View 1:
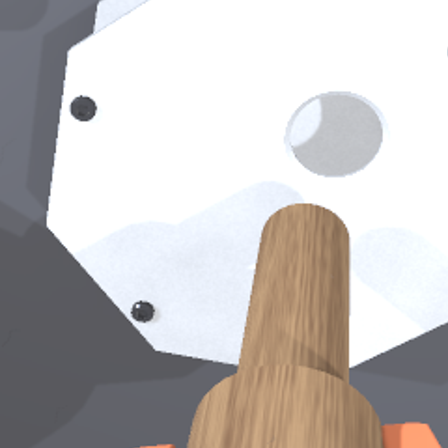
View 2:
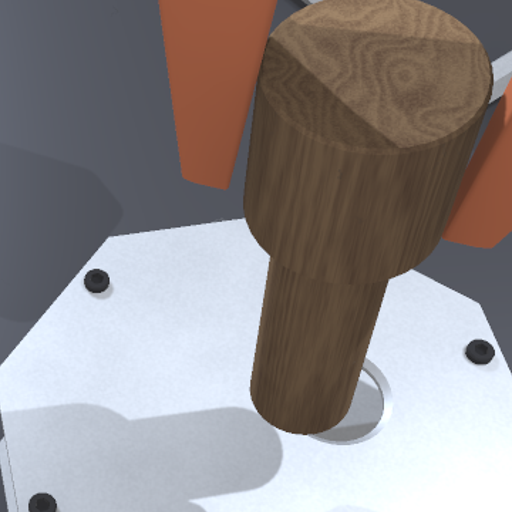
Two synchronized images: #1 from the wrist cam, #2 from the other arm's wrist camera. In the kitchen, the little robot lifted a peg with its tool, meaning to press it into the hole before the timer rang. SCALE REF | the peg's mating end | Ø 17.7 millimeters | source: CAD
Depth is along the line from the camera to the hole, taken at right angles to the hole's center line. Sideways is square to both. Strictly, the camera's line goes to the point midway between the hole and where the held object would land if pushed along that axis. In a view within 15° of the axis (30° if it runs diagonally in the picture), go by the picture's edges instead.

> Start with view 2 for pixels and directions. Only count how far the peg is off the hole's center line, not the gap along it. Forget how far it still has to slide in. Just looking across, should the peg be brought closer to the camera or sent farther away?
farther away
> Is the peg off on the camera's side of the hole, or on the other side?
the camera's side
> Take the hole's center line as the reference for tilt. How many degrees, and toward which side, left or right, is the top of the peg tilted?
5 degrees, left
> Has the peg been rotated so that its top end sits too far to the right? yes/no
no
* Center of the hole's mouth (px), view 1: x=336, y=139
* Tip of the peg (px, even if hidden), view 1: x=305, y=235
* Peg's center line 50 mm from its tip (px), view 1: x=288, y=420
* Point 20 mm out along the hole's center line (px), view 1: x=343, y=186
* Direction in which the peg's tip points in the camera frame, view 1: [0.08, -0.48, 0.88]
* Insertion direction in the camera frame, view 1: [-0.01, -0.47, 0.88]
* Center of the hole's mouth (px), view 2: x=334, y=394
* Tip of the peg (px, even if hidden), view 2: x=299, y=396
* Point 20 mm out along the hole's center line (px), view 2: x=359, y=339
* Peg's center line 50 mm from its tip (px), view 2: x=339, y=220
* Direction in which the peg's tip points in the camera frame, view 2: [0.11, 0.54, 0.83]
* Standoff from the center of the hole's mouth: 16.4 mm
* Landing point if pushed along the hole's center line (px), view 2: x=281, y=438
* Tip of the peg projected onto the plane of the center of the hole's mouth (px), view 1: x=303, y=195
